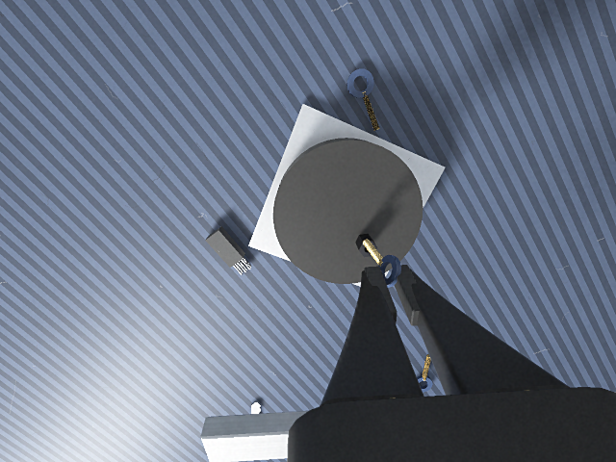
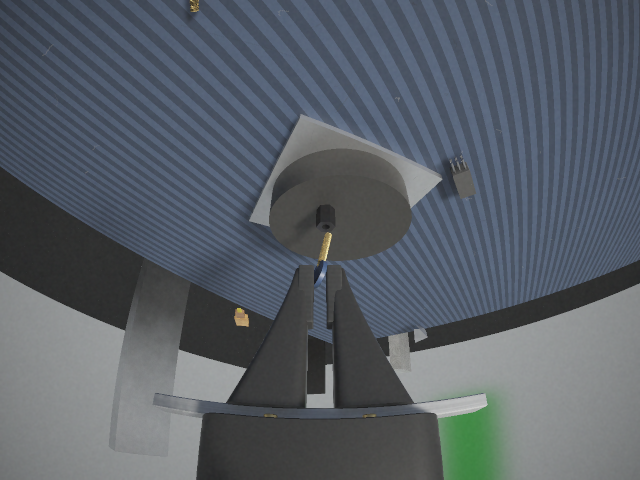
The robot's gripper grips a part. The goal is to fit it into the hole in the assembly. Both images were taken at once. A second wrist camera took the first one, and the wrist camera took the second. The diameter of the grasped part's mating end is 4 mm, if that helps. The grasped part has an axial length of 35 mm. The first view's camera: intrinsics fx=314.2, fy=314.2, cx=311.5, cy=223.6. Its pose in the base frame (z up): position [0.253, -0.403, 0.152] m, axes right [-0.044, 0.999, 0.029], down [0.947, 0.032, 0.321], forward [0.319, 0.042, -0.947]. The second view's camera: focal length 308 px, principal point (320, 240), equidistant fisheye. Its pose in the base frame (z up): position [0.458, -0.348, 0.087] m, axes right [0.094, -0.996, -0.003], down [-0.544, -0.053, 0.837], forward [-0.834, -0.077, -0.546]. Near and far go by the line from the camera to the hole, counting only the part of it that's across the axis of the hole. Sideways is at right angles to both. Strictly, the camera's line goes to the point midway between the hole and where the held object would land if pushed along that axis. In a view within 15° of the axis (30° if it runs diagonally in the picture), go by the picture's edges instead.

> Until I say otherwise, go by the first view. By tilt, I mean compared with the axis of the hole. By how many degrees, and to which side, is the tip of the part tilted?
6.6° to the left
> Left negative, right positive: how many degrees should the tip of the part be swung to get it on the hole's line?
6.6°
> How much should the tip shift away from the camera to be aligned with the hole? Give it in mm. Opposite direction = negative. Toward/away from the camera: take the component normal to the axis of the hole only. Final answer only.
5
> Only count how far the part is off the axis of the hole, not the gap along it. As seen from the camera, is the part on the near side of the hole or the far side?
near
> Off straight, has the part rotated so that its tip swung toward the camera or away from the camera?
Toward the camera
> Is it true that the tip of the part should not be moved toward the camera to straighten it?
Yes
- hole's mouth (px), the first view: (368, 249)
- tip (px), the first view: (366, 242)
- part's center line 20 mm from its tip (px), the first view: (381, 261)
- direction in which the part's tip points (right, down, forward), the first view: [-0.23, -0.44, 0.87]
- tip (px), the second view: (328, 234)
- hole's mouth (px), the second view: (325, 227)
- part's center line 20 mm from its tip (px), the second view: (321, 262)
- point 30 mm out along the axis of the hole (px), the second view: (326, 276)
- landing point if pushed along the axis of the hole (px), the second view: (328, 232)
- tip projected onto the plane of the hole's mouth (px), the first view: (365, 241)
